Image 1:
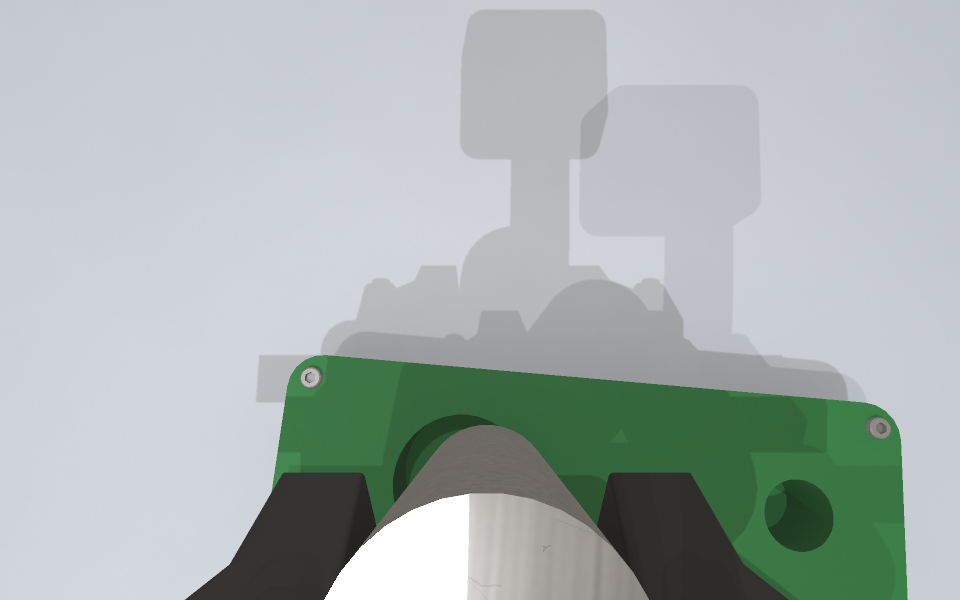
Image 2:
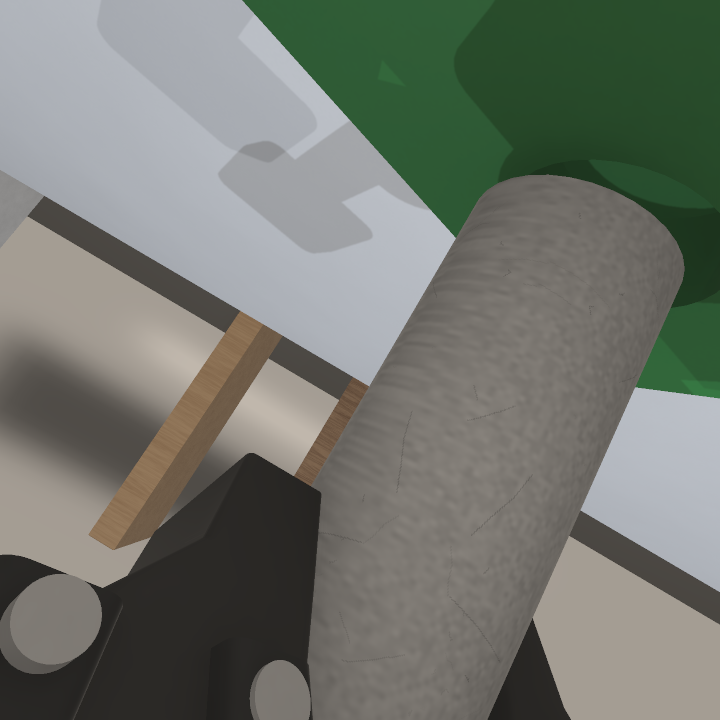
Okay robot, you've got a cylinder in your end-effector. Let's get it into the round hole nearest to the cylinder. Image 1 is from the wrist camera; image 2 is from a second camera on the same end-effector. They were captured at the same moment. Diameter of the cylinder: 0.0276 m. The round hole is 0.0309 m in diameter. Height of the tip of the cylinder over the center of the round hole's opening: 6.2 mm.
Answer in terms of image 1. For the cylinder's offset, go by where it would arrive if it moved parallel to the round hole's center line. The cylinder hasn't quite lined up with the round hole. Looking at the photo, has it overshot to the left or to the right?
It has overshot to the right.
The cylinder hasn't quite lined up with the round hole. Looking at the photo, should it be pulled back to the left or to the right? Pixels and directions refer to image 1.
It should be pulled back to the left.
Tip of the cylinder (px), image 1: (486, 490)
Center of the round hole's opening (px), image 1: (461, 484)
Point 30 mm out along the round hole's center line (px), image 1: (452, 517)
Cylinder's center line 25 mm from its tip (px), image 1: (486, 520)
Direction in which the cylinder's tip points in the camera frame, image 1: [0.00, 0.16, 0.99]
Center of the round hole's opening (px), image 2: (608, 243)
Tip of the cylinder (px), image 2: (568, 252)
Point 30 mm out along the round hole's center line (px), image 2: (516, 428)
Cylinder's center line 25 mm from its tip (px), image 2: (484, 414)
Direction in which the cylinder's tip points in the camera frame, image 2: [0.50, -0.83, 0.23]
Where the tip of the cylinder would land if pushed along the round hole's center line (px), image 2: (586, 216)
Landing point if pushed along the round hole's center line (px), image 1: (486, 485)
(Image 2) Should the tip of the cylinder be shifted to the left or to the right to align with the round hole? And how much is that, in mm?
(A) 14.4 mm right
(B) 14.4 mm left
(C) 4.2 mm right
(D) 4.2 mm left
C
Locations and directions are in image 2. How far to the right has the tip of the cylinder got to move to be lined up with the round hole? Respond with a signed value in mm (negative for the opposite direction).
4.2
